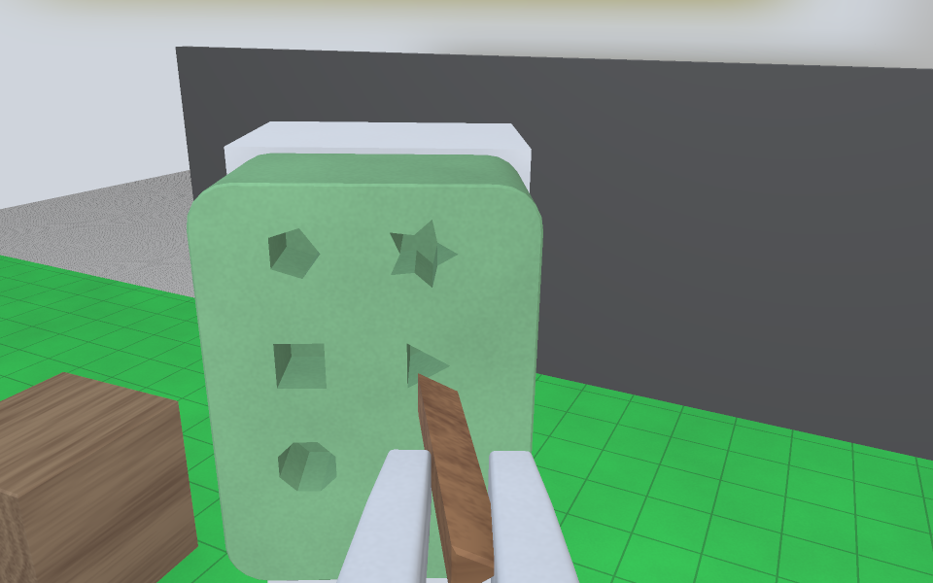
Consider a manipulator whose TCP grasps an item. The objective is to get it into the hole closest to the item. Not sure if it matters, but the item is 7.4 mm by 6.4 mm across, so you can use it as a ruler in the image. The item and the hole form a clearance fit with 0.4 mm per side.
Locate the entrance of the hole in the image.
[421, 366]
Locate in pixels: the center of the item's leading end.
[430, 391]
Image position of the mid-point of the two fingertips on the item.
[459, 479]
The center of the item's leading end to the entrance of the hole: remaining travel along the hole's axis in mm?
9.8 mm
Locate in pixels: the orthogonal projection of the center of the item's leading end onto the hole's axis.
[420, 393]
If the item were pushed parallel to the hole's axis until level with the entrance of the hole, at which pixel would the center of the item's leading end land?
[431, 364]
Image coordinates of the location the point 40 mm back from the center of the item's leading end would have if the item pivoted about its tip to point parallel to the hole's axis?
[427, 567]
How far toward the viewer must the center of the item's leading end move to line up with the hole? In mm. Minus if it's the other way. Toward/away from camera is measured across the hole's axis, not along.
-0.3
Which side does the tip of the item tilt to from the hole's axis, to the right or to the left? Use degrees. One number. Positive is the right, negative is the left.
-7
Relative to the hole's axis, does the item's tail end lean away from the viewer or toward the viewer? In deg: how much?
0°
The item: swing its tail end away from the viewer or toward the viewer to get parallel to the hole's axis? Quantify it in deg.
0°
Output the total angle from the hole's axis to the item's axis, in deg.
7°
